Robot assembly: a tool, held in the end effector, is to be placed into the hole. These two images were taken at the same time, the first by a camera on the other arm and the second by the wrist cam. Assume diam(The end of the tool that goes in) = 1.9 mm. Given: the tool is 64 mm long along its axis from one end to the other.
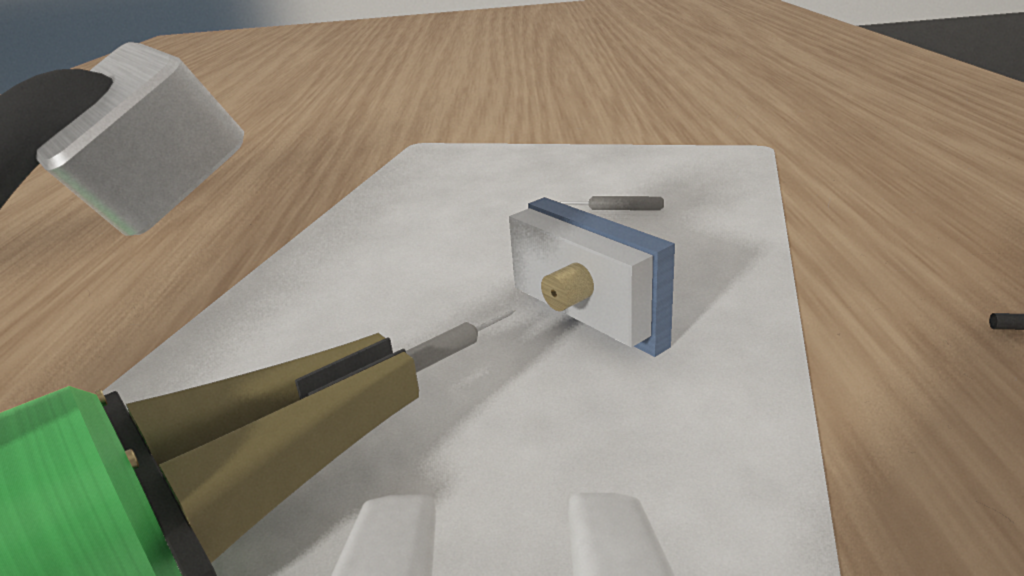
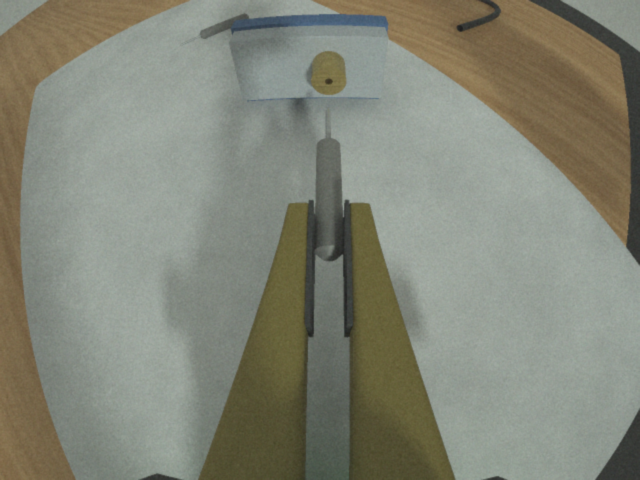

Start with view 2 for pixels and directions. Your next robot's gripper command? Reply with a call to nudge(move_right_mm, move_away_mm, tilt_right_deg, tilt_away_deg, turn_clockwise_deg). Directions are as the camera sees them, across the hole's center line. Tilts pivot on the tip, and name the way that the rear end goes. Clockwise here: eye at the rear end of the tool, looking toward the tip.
nudge(0.4, 0.5, 0, 0, 0)
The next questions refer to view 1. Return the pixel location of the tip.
(515, 310)
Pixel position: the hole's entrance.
(553, 293)
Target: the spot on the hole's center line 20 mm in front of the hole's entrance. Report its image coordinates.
(514, 312)
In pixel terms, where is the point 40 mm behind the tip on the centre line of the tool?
(427, 353)
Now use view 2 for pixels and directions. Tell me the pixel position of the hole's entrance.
(328, 81)
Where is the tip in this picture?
(328, 107)
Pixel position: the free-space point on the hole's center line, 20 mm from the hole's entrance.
(329, 109)
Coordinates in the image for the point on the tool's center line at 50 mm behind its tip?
(329, 215)
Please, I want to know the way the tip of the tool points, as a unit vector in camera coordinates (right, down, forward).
[0.01, -0.89, 0.46]
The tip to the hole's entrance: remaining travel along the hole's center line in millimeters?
19 mm
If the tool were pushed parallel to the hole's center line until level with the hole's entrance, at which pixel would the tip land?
(327, 80)
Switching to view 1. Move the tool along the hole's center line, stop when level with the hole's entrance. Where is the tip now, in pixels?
(553, 291)
